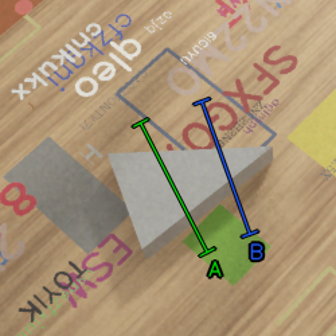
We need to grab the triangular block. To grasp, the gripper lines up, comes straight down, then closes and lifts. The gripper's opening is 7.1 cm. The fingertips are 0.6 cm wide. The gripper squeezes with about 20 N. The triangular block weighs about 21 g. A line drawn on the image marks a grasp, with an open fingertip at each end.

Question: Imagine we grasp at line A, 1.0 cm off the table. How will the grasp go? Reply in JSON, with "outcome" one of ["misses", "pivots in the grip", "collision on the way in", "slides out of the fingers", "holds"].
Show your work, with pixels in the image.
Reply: Open fingertips: (140, 122) and (207, 252)
Way in: clear.
The fingers overlap it by 0.3 cm from their tips.
Width at the pads: 3.5 cm
Once gripped, the pads press on it about 20° from head-on.
Weight: about 21 g
Center of mass: (176, 188), 0.1 cm horizontally from the middle of where it's gripped
The pads can hold that.
Answer: {"outcome": "holds"}
